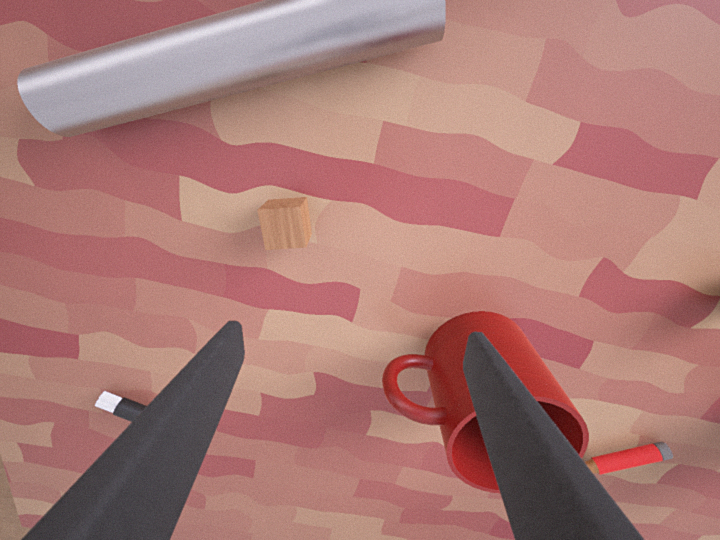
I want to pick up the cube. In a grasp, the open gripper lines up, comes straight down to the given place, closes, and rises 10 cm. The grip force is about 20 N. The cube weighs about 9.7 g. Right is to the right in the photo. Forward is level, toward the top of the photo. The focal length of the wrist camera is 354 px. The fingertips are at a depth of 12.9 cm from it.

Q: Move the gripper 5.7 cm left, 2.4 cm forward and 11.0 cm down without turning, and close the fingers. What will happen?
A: It's held firmly, and lifts cleanly.
